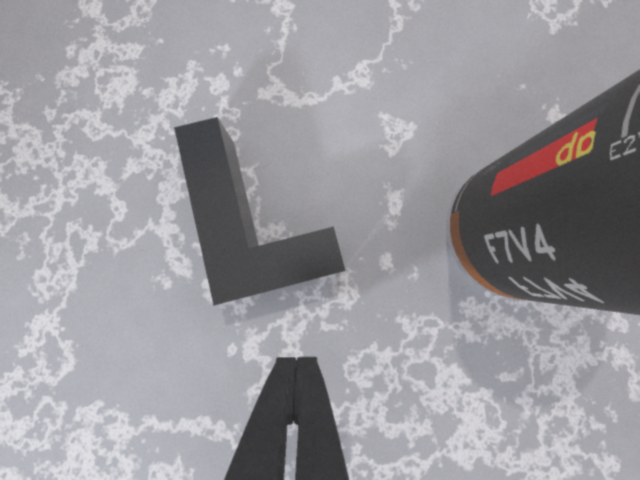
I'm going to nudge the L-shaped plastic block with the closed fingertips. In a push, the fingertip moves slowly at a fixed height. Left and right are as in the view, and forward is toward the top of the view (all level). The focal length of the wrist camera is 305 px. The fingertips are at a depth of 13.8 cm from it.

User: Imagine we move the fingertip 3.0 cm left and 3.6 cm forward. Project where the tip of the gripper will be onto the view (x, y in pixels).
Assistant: (233, 282)

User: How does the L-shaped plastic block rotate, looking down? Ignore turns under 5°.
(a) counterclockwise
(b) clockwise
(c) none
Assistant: b
